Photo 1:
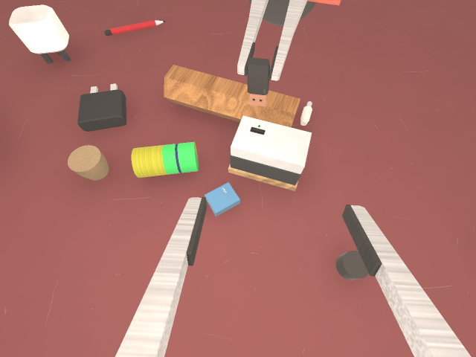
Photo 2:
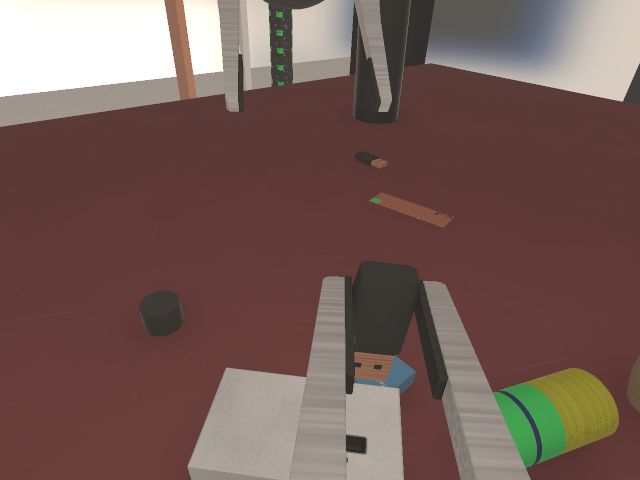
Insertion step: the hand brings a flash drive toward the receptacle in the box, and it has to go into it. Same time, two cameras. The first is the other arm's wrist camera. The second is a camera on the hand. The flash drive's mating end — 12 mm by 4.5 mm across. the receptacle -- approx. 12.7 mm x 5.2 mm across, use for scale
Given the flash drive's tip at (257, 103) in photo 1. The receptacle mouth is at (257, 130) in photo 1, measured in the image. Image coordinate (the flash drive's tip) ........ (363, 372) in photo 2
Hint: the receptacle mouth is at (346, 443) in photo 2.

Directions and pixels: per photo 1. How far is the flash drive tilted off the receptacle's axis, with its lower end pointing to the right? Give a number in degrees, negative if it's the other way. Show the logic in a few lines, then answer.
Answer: Lower end at (257, 103)
30 mm back along its center line: (258, 68)
If it were straight, that would be at (262, 69)
The difference has a component of 3.5 px to the left
At about 1.56 px/mm, that's 3.5 / 1.56 = 2.2 mm
Its rear end leans asin(2.2 / 30) = 4° that way, so its lower end points to the right
=> 4
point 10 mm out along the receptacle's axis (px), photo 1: (258, 123)
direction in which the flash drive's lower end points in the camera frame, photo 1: [0.06, 0.48, 0.88]
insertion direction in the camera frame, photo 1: [-0.02, 0.45, 0.89]
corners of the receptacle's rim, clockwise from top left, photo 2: (326, 432), (366, 437), (366, 453), (325, 448)
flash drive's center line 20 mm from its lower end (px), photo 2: (377, 320)
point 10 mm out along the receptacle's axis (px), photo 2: (348, 424)
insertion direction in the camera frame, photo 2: [-0.03, 0.83, 0.55]
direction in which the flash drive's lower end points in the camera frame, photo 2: [-0.10, 0.82, 0.56]
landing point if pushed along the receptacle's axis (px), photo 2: (354, 440)
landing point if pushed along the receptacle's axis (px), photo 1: (254, 131)

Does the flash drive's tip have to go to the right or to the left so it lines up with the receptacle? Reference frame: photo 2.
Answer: left

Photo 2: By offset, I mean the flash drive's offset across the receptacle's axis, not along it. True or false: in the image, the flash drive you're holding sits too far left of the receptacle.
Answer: False
